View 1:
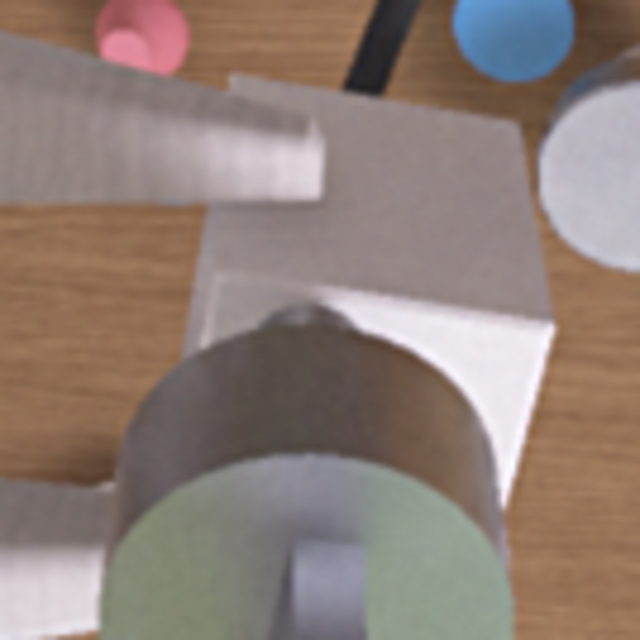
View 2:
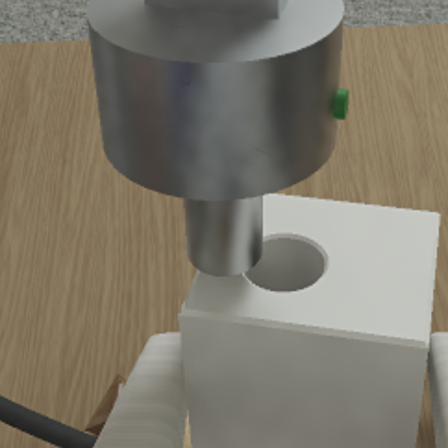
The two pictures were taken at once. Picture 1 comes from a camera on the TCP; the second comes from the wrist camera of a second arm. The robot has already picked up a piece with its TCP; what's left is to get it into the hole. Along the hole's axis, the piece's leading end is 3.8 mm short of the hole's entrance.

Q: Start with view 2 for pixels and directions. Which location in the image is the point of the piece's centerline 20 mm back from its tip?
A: [221, 134]
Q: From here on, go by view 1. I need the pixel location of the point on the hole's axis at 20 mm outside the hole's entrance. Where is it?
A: [338, 542]
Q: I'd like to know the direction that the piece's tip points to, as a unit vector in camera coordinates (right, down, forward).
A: [0.01, -0.56, 0.83]
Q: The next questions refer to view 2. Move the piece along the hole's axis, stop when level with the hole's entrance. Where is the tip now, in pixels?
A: [226, 272]
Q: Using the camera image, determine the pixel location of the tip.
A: [224, 252]
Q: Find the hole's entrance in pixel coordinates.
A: [283, 261]
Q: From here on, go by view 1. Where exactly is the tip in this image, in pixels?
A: [307, 355]
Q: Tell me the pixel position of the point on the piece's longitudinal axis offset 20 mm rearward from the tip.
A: [306, 485]
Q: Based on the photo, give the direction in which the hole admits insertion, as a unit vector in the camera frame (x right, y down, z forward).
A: [0.01, -0.55, 0.84]
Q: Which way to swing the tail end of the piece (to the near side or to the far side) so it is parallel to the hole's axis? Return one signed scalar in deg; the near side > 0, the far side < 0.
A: 0.9
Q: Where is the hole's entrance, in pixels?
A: [337, 415]
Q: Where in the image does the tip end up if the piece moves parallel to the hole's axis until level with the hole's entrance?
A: [307, 333]
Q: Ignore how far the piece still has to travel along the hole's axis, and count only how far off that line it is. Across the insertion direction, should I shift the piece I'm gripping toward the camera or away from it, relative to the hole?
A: I should shift it away from the camera.
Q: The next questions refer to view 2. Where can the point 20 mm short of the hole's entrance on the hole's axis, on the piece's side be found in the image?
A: [283, 149]
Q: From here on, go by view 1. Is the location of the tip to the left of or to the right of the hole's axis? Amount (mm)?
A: 2.6 mm left
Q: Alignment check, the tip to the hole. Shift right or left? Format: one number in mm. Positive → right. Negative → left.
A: 2.6
